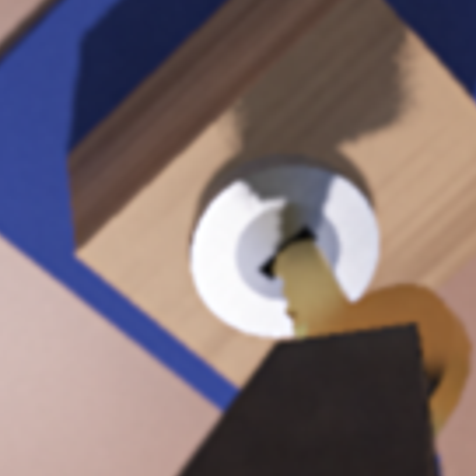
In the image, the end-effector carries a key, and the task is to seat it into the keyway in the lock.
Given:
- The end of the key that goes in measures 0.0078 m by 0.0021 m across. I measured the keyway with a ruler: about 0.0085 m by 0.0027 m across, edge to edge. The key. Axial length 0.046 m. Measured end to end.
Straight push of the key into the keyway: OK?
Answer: No. Turn the key 2° counterclockwise, as seen from its rear end. Then guide it straight in.
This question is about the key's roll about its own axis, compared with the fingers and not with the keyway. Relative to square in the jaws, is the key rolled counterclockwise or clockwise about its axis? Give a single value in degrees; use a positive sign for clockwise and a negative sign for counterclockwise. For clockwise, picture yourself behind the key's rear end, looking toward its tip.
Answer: -29
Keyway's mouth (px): (287, 253)
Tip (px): (288, 255)
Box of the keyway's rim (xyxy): [256, 224, 319, 282]
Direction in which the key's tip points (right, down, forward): [-0.27, -0.42, 0.87]
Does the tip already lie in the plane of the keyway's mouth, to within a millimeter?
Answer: Yes
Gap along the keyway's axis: 0.2 mm
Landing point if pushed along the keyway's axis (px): (288, 254)
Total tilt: 2°
